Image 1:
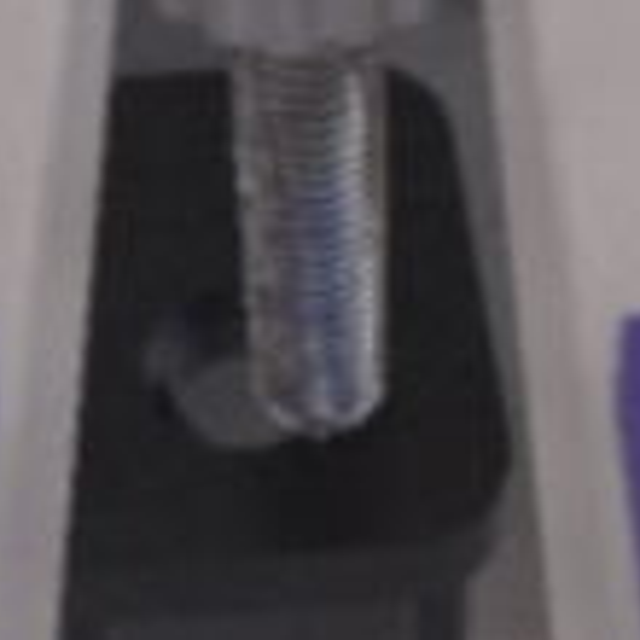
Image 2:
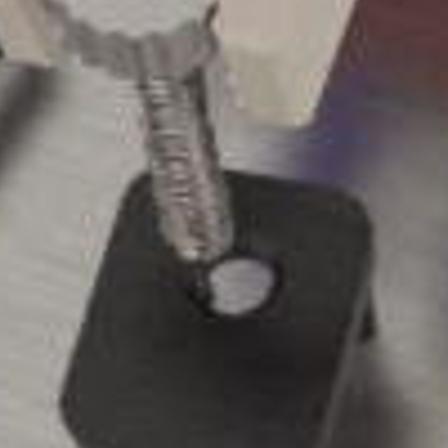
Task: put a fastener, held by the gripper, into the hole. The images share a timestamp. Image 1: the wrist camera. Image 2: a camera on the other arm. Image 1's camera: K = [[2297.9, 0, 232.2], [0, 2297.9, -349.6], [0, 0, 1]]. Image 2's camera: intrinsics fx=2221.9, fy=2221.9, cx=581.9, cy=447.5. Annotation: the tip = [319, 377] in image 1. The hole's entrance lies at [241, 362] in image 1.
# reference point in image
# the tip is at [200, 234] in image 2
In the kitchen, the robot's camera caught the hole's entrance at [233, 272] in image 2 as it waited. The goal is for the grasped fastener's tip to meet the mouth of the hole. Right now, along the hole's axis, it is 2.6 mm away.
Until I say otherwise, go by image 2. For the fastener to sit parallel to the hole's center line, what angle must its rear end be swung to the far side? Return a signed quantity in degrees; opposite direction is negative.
-3.9
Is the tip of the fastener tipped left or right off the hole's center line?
Left
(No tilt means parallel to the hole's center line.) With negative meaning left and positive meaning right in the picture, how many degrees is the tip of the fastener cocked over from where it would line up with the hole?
-3.9°
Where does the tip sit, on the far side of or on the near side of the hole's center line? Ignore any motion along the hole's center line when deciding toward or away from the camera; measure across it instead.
Far side
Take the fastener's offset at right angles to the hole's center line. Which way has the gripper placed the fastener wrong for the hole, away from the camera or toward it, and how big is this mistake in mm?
Away from the camera, 6.3 mm.
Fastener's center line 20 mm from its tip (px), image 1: [312, 221]
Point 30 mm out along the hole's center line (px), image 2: [200, 172]
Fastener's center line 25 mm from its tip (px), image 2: [179, 136]
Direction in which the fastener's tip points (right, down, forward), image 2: [-0.04, 0.46, 0.89]
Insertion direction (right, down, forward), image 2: [0.00, 0.38, 0.92]
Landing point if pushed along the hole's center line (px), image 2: [202, 243]
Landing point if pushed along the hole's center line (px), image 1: [319, 399]
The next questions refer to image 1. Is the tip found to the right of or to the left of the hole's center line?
Right
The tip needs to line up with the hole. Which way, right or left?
Left
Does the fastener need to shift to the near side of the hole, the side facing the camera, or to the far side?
far
